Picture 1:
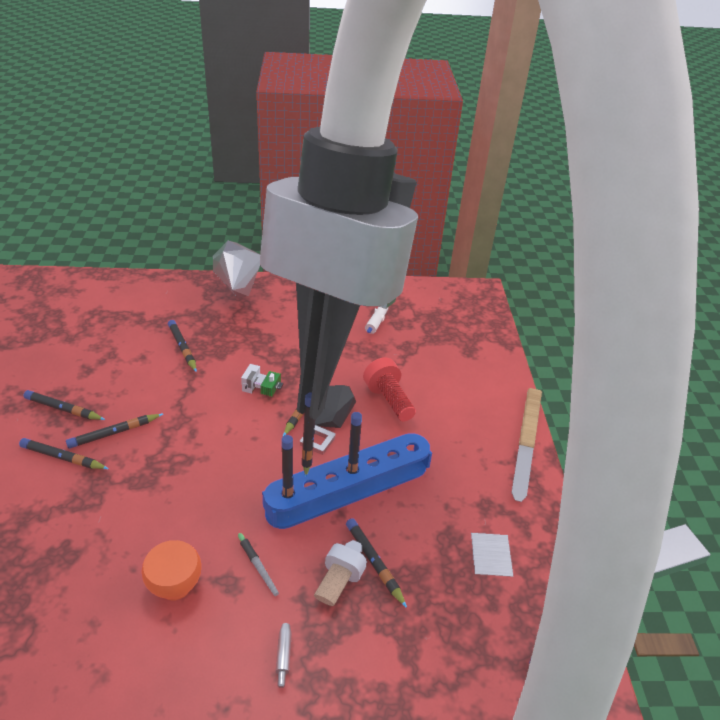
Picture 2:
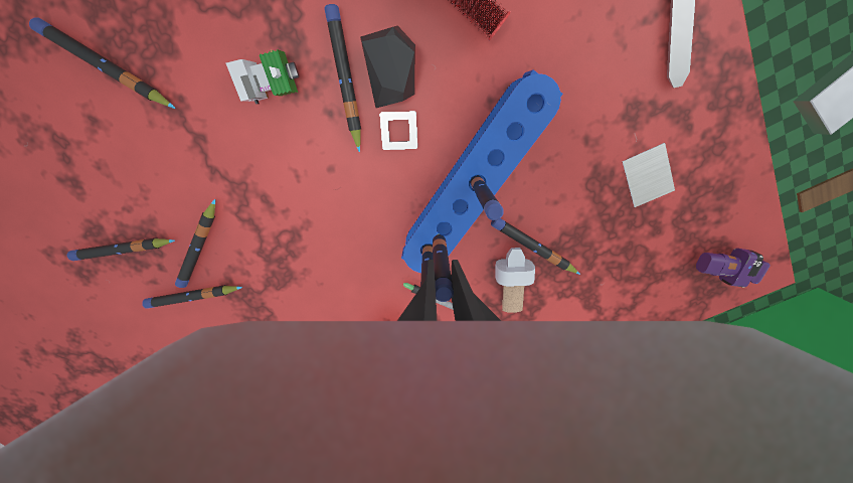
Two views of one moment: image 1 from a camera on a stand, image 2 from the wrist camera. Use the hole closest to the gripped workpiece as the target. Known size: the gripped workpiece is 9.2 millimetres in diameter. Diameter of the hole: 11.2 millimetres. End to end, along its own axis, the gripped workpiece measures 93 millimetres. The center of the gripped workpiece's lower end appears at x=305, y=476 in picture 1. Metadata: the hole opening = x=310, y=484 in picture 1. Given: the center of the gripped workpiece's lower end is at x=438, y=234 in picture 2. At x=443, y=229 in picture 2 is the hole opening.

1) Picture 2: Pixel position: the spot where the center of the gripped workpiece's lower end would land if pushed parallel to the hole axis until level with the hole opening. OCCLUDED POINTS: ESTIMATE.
x=438, y=230
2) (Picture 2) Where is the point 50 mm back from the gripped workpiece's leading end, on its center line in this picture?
x=440, y=259
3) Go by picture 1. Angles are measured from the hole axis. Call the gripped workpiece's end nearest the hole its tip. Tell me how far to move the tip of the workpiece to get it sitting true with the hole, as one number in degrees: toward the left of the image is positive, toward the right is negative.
-2.1°
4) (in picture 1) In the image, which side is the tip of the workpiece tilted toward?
Left
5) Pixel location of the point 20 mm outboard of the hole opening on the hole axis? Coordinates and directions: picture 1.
x=310, y=469
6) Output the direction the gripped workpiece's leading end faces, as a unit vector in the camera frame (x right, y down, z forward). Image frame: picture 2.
[0.00, -0.31, 0.95]
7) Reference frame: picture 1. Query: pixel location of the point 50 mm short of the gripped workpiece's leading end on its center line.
x=308, y=434
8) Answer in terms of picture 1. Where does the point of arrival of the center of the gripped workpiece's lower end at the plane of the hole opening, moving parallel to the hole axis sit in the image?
x=305, y=483
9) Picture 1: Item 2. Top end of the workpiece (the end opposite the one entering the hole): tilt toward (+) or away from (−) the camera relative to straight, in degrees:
-3.4°
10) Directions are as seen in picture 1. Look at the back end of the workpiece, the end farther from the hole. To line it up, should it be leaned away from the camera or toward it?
Toward it
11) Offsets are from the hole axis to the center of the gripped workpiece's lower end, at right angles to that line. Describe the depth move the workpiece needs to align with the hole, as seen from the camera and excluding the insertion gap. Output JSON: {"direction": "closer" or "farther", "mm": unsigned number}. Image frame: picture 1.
{"direction": "closer", "mm": 2}
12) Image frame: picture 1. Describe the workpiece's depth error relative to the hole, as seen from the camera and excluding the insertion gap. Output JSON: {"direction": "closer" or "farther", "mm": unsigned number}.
{"direction": "farther", "mm": 2}
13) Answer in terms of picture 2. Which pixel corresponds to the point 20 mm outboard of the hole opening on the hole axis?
x=444, y=239
